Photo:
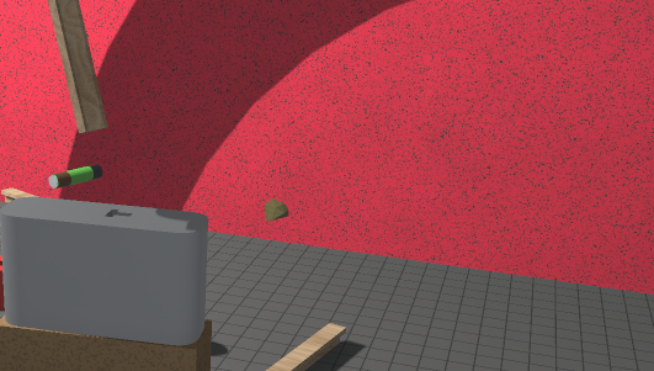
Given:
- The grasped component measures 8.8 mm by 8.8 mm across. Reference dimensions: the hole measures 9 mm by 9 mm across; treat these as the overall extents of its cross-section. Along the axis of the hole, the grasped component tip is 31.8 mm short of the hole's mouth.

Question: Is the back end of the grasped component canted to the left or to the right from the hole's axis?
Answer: Left

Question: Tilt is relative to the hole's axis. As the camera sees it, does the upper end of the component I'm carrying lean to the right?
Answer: No
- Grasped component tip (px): (94, 130)

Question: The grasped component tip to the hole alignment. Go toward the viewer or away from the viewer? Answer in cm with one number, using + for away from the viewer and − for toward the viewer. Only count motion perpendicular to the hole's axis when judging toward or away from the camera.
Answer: 0.3

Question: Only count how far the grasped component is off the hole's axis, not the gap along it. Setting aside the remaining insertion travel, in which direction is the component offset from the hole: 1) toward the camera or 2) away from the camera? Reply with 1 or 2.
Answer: 1
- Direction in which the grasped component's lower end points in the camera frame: [0.21, 0.97, 0.15]
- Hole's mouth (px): (119, 213)

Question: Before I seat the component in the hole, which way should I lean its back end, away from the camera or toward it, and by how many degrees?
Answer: Toward the camera, by 15 degrees.

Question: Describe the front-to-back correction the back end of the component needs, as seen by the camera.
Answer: Leaning toward the camera
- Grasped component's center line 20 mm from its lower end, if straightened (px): (94, 73)
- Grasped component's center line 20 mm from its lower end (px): (81, 73)
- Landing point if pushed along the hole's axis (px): (96, 216)
